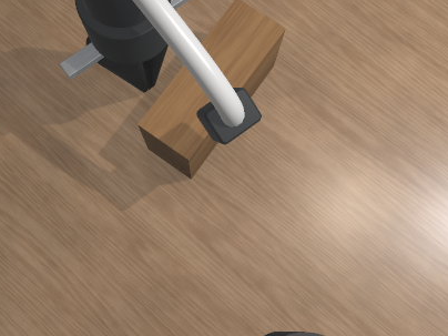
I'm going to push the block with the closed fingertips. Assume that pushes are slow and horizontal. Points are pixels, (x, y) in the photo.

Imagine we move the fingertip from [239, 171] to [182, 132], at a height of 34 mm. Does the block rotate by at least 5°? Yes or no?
Yes
